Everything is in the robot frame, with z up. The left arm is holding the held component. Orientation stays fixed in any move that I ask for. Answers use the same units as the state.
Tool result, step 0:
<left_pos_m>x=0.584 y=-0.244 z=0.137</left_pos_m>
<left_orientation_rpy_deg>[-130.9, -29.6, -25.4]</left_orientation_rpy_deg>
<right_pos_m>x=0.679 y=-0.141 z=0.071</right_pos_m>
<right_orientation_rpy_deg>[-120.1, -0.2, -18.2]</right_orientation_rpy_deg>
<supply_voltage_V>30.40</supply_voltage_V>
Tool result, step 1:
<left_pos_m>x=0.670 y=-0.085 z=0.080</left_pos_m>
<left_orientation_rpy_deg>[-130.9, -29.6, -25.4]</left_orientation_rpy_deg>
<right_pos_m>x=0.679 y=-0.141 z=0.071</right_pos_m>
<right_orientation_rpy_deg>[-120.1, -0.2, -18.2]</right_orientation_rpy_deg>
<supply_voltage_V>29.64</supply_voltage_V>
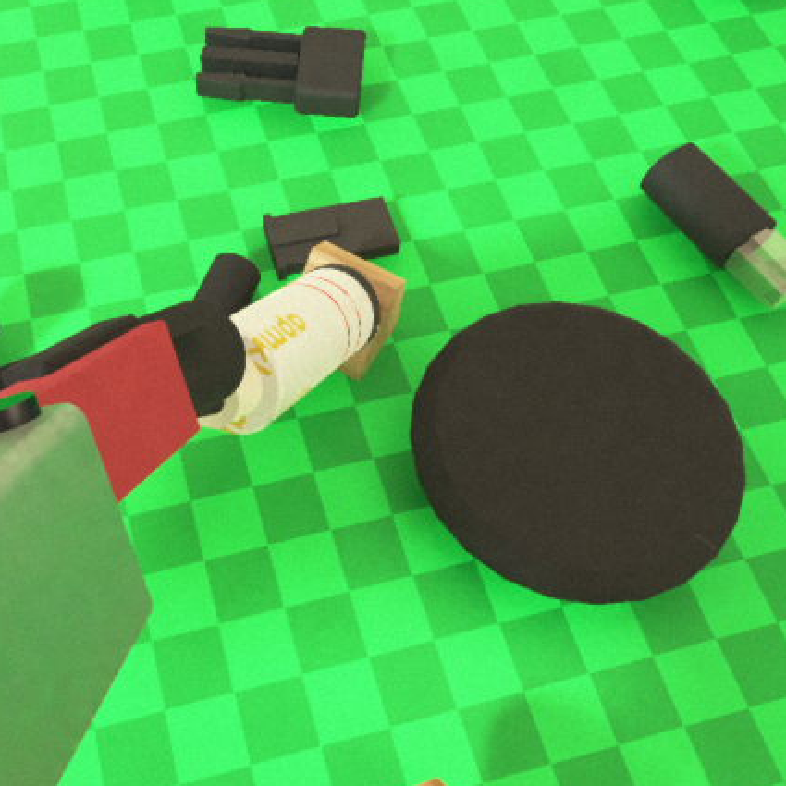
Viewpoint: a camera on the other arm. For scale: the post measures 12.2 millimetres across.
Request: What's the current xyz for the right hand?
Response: x=0.679 y=-0.141 z=0.071
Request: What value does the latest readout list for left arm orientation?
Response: [-130.9, -29.6, -25.4]
